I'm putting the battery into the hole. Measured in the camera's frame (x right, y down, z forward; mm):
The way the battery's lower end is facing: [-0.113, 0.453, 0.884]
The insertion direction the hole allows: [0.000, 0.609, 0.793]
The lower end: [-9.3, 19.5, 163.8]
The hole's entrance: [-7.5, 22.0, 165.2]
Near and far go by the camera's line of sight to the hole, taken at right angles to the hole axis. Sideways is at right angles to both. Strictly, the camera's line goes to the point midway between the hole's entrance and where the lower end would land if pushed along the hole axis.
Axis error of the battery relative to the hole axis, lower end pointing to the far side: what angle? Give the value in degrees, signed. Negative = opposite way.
11
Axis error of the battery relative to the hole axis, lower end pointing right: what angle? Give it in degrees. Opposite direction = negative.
-5
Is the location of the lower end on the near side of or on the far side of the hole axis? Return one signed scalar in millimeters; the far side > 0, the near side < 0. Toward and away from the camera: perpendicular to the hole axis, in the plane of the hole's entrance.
1
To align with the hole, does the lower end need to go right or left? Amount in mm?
Right, 2 mm
